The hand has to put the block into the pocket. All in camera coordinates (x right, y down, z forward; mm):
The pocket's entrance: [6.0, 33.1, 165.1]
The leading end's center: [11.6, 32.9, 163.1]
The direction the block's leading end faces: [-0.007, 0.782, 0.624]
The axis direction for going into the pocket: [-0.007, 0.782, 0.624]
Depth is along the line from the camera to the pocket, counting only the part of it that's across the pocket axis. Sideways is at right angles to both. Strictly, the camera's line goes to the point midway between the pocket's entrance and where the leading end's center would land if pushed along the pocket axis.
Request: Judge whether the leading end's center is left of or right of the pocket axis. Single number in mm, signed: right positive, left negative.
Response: +6
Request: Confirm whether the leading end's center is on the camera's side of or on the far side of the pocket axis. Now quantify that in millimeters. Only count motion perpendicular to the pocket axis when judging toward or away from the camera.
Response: Camera's side, 1 mm
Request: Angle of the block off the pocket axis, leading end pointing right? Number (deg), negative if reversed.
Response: 0
